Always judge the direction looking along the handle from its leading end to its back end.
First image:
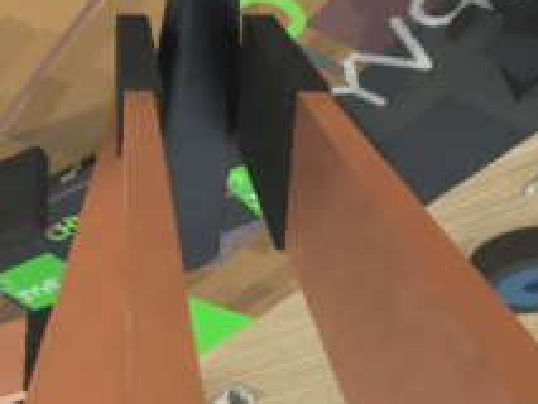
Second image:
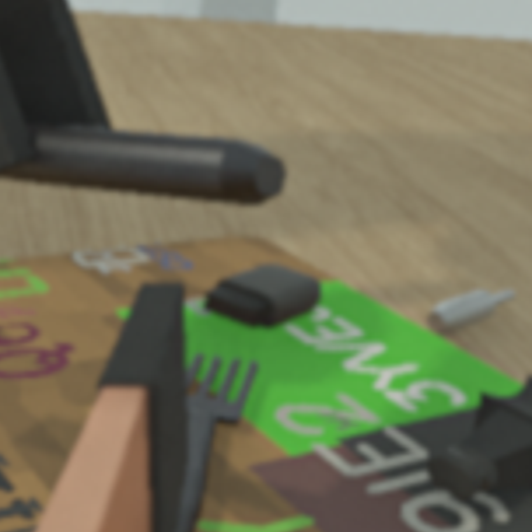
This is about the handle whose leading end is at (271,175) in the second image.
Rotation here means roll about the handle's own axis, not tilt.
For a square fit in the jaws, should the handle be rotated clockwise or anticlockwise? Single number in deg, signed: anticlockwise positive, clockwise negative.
16
